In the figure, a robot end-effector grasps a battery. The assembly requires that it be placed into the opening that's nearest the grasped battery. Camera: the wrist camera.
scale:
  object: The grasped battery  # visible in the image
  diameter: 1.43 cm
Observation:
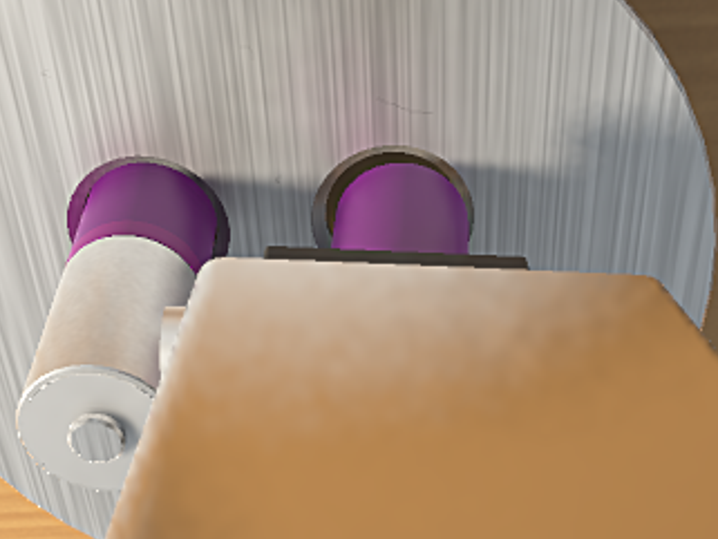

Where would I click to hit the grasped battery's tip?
(401, 221)
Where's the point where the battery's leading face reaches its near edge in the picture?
(398, 161)
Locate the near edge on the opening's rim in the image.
(388, 158)
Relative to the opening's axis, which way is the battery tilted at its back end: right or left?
Left
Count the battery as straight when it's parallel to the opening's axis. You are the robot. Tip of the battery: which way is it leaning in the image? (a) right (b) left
a
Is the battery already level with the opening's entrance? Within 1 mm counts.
Yes
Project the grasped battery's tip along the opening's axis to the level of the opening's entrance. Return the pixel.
(401, 218)
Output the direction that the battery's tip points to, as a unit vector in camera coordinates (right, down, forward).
[0.06, -0.66, 0.75]
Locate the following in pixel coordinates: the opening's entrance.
(392, 220)
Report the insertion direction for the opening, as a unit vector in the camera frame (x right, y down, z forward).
[0.00, -0.66, 0.75]
